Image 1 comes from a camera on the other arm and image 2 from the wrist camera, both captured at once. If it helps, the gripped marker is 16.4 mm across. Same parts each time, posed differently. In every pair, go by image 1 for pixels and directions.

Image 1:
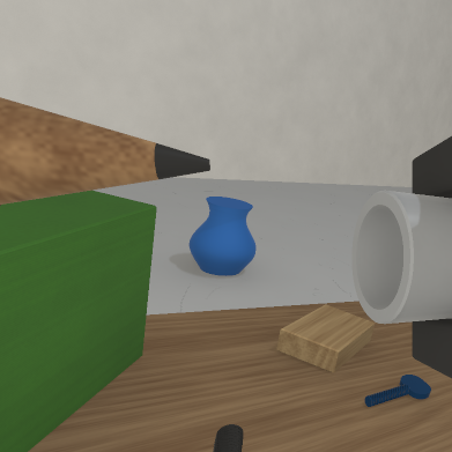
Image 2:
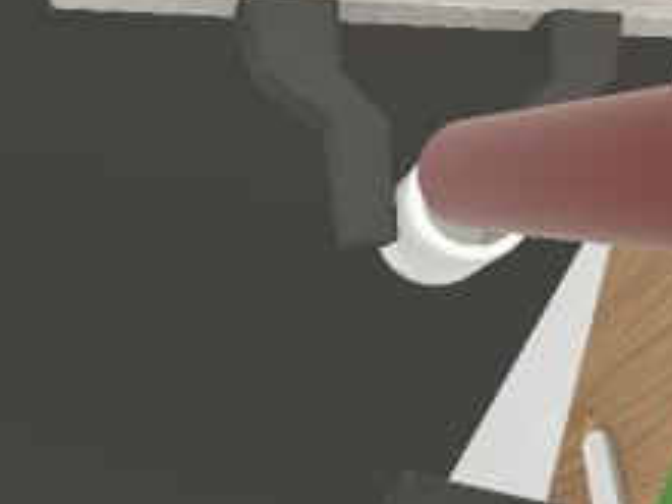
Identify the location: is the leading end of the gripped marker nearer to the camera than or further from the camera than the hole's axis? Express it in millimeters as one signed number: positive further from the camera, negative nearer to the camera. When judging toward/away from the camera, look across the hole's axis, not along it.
+2.5
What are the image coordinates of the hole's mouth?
(377, 257)
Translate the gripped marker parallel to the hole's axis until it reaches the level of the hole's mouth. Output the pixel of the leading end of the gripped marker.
(375, 185)

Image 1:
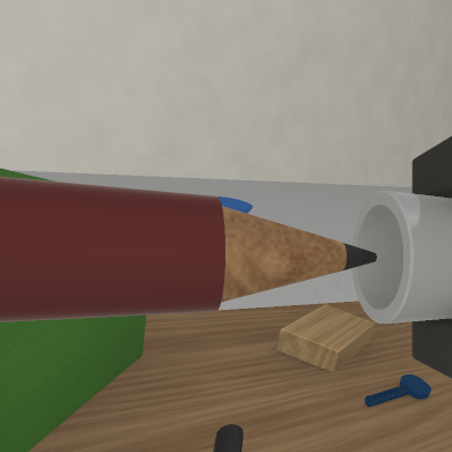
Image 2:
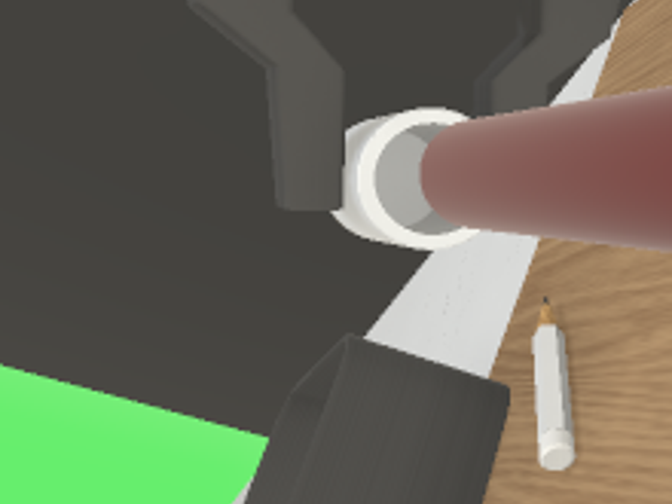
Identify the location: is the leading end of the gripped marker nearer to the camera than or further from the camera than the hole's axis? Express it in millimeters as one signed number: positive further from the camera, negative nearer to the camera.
-0.6
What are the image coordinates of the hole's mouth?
(377, 257)
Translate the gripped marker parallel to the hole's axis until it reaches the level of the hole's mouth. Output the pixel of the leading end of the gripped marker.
(379, 257)
